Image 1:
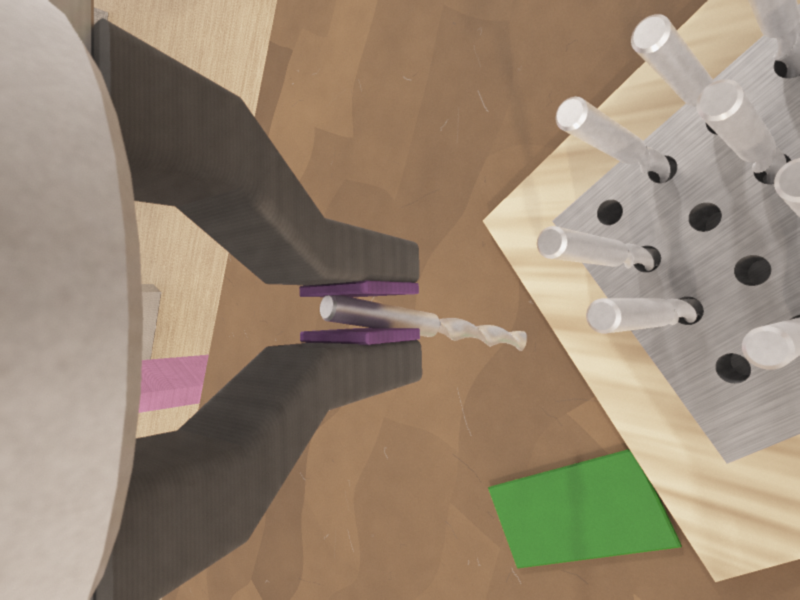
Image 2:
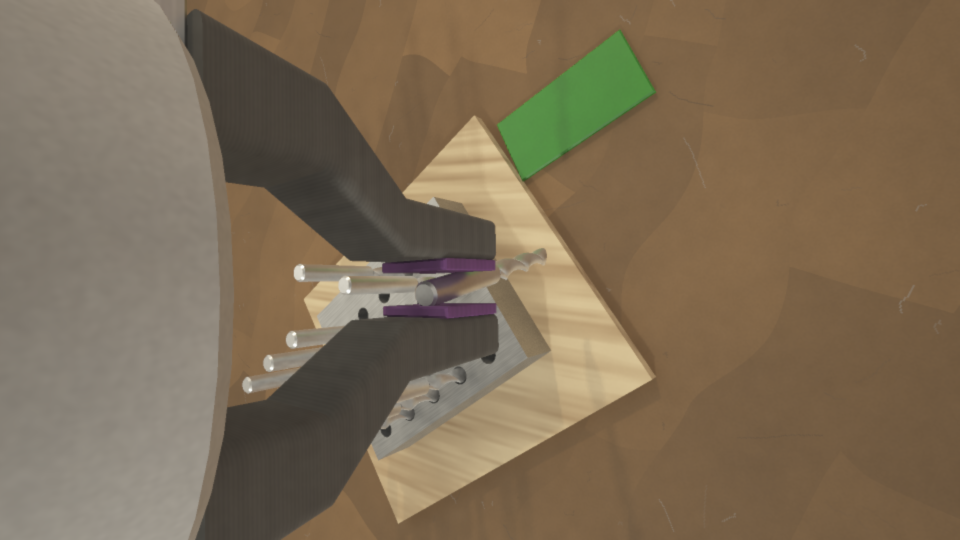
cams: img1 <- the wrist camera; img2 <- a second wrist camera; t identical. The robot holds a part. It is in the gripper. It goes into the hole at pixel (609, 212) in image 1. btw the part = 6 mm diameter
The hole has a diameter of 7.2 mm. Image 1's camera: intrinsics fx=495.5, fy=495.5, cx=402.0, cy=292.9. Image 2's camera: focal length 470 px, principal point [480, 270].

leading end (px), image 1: [522, 341]
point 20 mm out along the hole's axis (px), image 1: [578, 202]
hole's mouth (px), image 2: [487, 354]
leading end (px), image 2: [543, 256]
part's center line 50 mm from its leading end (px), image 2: [472, 279]
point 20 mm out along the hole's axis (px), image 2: [456, 362]
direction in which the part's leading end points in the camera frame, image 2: [0.48, -0.14, 0.87]
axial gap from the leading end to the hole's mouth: 0.004 m
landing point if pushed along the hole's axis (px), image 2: [547, 256]
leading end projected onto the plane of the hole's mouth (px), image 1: [528, 340]
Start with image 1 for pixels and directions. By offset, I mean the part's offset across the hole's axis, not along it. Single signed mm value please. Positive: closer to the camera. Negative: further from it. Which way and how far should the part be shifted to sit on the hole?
22
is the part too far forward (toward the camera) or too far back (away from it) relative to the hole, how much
too far back, 22 mm
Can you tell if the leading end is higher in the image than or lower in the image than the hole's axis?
lower
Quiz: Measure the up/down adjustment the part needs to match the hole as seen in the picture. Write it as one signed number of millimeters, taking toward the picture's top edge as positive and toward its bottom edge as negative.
+39 mm
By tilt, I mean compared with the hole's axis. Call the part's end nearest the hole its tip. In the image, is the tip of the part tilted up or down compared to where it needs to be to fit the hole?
down
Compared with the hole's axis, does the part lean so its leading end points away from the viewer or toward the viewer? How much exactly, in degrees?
toward, 5.7°
